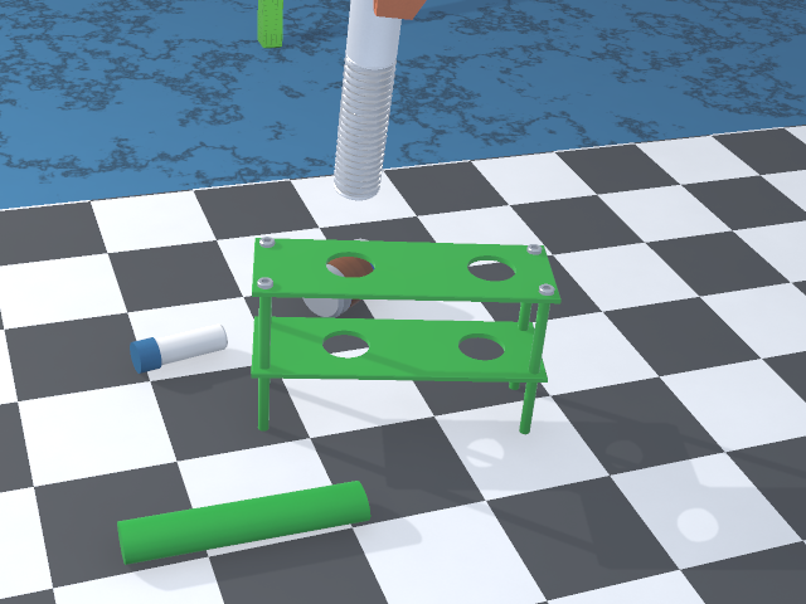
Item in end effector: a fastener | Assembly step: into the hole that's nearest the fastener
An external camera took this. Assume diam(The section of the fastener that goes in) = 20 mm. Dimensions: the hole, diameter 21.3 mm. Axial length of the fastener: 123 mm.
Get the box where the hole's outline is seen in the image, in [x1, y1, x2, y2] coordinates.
[325, 251, 375, 277]
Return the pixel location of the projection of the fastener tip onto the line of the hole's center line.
(354, 187)
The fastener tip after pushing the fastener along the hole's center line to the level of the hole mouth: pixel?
(352, 264)
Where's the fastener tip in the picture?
(356, 186)
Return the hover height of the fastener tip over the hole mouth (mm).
37.6 mm
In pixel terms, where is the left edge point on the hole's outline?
(325, 263)
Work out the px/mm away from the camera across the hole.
1.2
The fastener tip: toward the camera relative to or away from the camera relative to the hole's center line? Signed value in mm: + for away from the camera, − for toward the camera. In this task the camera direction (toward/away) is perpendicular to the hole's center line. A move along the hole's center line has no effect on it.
0.5
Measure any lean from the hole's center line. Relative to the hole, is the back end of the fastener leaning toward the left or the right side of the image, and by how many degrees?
Toward the right side, 2 degrees
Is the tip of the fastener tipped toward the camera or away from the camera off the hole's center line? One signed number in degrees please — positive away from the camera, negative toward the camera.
11
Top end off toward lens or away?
toward
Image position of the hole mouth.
(350, 264)
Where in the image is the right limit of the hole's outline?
(375, 266)
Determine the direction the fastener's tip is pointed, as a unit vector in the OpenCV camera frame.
[-0.11, 0.72, 0.69]
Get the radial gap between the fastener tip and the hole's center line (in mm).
0.8 mm
